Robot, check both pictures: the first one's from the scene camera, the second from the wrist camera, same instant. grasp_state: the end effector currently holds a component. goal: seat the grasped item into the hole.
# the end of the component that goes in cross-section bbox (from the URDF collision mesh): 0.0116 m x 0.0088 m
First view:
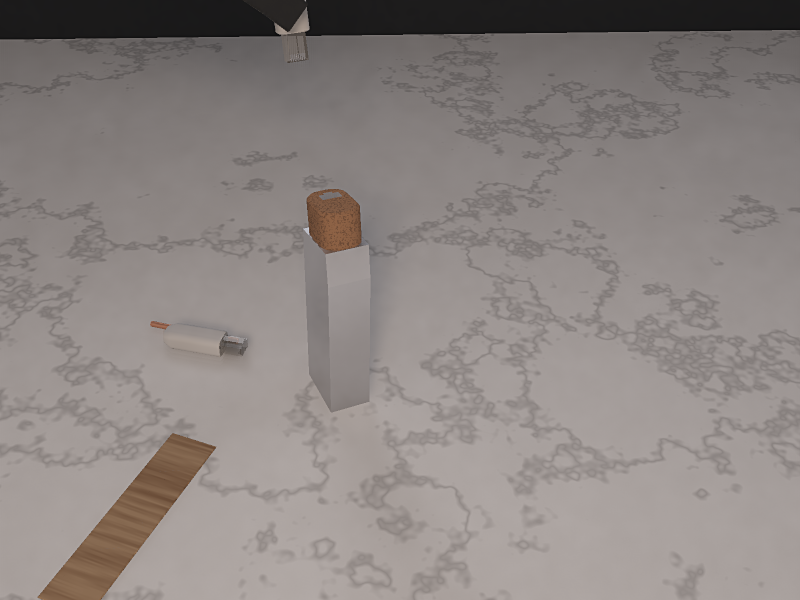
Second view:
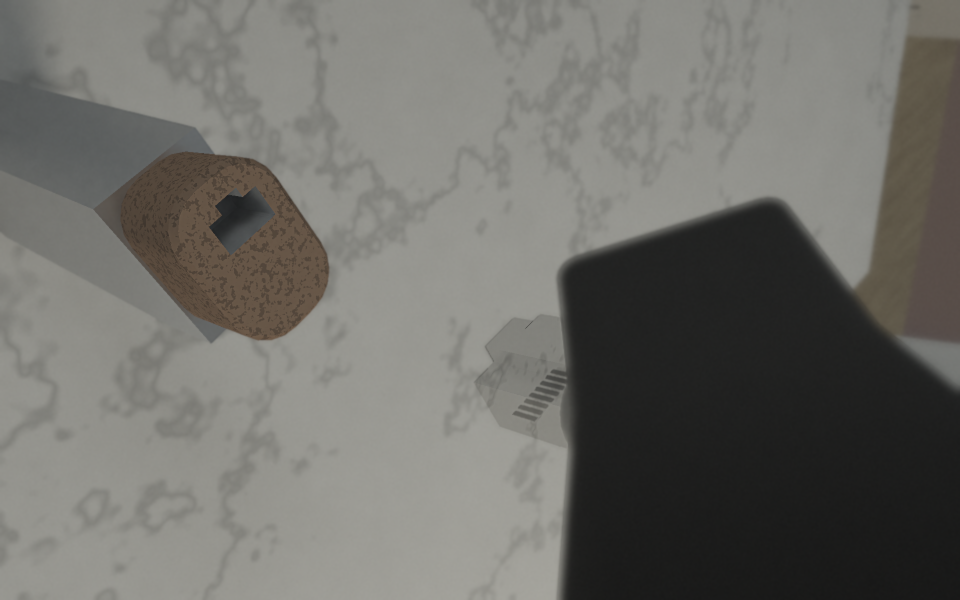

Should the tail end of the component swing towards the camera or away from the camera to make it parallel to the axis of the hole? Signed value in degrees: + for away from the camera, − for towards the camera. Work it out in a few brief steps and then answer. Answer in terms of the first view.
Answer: If it were straight, the component would be seen about 75° from end-on
It's seen about 81° from end-on
Its tail end leans 81 - 75 = 6° away from the camera, so its tip points towards the camera
=> -6
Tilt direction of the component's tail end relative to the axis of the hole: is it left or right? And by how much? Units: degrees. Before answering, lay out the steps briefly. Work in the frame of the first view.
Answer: Tip at (296, 60)
10 mm back along its center line: (294, 41)
If it were straight, that would be at (295, 41)
The difference has a component of 1.1 px left
At about 1.91 px/mm, that's 1.1 / 1.91 = 0.6 mm
Its tail end leans asin(0.6 / 10) = 3° that way, so its tip points right
=> 3° left
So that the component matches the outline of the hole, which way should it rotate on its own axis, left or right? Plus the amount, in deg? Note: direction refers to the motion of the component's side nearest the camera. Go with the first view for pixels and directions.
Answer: 5° right
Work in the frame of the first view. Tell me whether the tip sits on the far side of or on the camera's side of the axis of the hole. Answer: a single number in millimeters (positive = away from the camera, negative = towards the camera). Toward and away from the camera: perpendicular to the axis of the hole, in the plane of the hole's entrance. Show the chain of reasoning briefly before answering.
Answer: The first view: tip at (296, 60), hole at (330, 195)
The second view: tip at (518, 369), hole at (243, 220)
Let g be the gap along the axis, d the offset away from the first view's camera, and s the offset to the right in the first view
s ≈ -12.8 mm
In the first view it looks 72.2 mm out along the axis: 0.92 g + 0.4 d = 72.2
In the second view it looks 10.1 mm across the axis (down is positive): -0.85 d - 0.53 s = 10.1
Solving: g = 80.2 mm, d = -3.9 mm
=> -3.9
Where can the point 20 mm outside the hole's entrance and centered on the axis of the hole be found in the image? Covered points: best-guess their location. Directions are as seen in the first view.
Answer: (328, 163)
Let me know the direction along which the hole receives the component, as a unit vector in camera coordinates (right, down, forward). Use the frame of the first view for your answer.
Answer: [0.03, 0.87, 0.50]
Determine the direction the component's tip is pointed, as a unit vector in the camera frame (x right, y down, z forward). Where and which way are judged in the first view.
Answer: [0.10, 0.91, 0.41]
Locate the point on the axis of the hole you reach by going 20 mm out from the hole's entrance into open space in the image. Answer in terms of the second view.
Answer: (302, 232)
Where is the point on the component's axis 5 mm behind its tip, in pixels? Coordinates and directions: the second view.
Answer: (550, 376)
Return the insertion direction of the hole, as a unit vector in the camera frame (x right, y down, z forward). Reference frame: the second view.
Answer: [-0.70, -0.17, 0.69]
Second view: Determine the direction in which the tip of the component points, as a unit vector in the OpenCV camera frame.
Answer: [-0.64, -0.10, 0.76]
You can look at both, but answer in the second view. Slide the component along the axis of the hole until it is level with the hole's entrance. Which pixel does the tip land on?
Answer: (189, 267)
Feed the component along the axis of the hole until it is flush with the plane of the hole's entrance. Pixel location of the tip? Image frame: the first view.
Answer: (308, 200)
